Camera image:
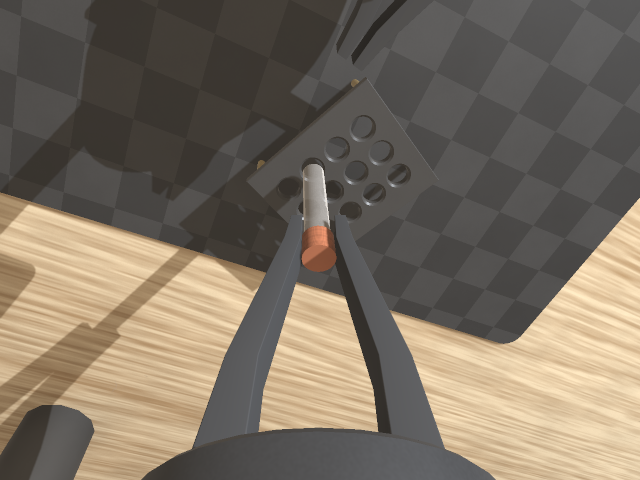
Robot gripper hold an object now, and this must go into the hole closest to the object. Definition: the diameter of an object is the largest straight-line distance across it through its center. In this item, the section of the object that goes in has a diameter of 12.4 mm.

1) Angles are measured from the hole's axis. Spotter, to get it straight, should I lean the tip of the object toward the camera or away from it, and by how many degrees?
Away from the camera, 6°
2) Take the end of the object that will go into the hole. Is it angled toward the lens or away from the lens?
Toward the lens
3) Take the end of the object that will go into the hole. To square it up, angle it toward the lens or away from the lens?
Away from the lens
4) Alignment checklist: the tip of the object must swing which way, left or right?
left
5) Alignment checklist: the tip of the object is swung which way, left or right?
right
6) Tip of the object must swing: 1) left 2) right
1
